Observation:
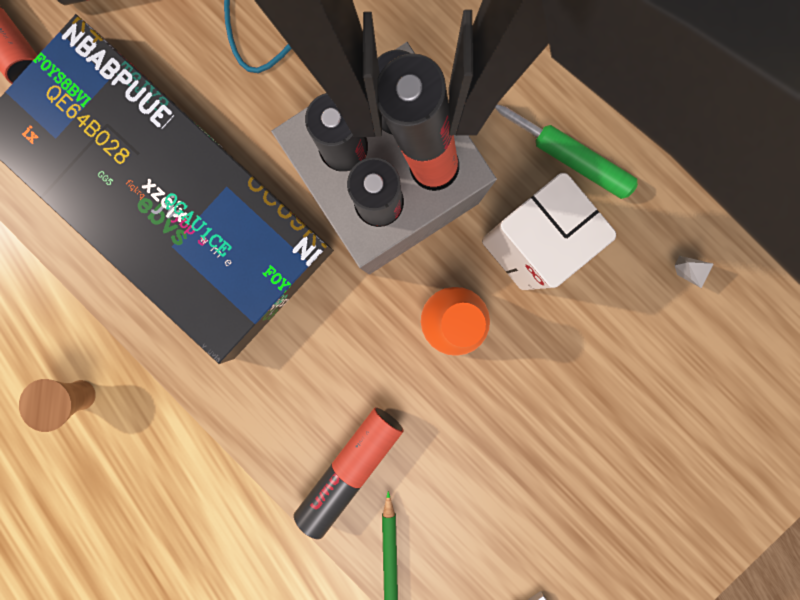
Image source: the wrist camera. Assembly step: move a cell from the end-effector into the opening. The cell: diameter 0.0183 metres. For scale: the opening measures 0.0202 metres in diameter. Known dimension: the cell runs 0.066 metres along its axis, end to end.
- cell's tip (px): [434, 163]
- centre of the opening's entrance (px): [434, 165]
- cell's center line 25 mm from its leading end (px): [427, 142]
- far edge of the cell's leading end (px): [438, 140]
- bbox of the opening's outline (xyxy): [409, 140, 459, 190]
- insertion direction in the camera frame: [0.02, 0.00, 1.00]
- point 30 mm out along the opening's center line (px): [439, 138]
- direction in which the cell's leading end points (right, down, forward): [0.17, -0.01, 0.98]
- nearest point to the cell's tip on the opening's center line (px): [434, 163]
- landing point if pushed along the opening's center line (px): [434, 165]

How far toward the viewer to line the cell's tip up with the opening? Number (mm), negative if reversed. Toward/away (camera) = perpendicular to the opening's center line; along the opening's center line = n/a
0.1

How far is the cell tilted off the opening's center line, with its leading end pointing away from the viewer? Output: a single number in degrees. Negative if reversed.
2

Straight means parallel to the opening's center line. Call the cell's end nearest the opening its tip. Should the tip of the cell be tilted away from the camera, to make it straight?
No

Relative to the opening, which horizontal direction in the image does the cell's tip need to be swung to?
Left

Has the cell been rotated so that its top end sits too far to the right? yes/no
no
